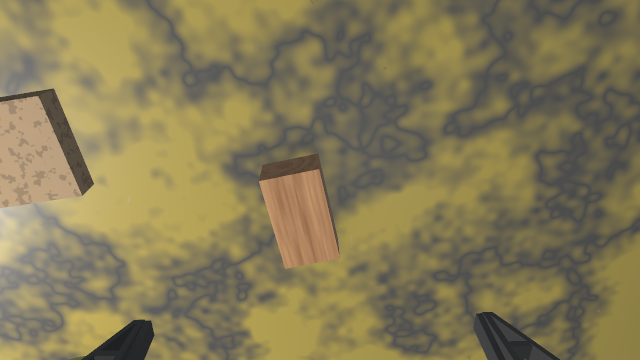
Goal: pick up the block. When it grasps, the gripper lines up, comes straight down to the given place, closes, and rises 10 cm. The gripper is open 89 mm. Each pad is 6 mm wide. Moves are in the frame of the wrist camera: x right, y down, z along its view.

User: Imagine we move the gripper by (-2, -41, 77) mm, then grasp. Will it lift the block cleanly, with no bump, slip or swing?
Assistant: Yes

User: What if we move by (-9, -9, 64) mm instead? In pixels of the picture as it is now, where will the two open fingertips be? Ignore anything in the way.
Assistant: (188, 254) and (399, 250)
